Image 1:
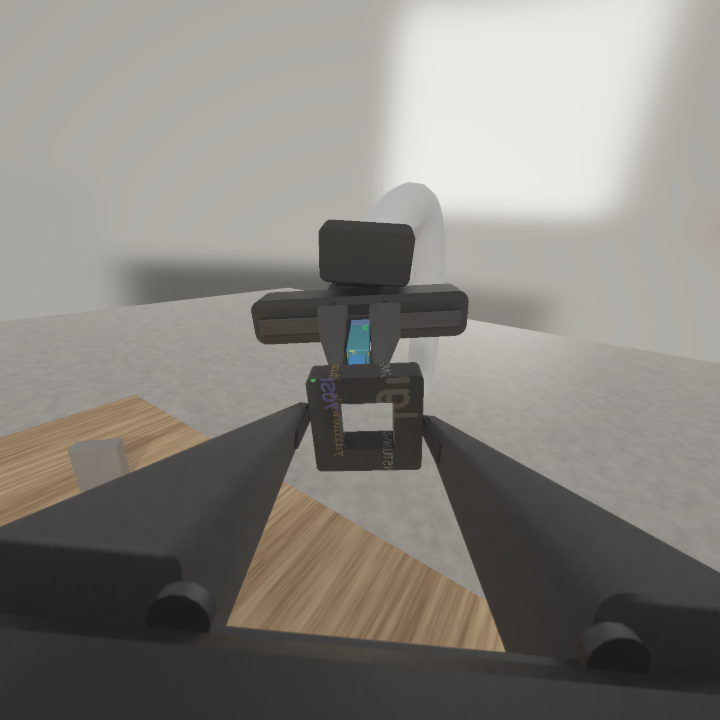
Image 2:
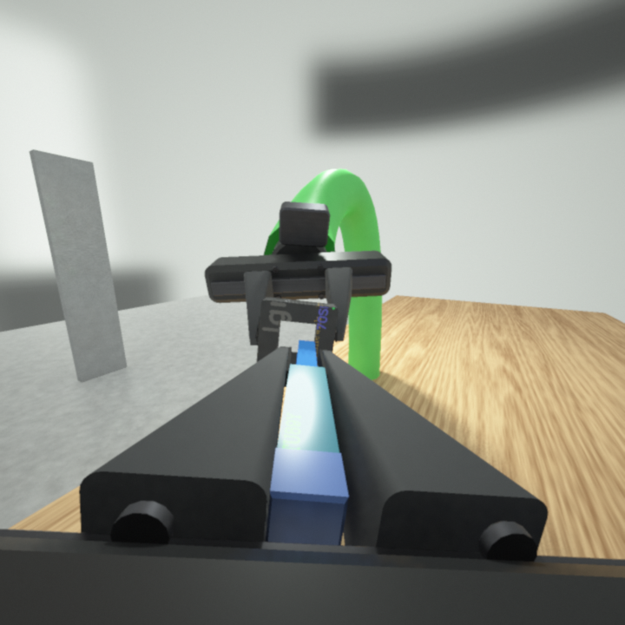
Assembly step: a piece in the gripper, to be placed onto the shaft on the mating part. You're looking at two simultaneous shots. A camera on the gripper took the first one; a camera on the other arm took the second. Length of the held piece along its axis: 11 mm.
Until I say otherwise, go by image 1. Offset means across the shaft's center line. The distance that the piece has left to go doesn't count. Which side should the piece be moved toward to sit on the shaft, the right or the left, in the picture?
left
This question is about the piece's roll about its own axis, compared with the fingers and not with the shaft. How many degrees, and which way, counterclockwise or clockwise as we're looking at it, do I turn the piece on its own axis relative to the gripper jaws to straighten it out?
9 degrees clockwise
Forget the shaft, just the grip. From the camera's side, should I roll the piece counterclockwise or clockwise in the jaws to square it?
clockwise
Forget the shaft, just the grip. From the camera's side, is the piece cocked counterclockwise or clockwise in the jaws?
counterclockwise
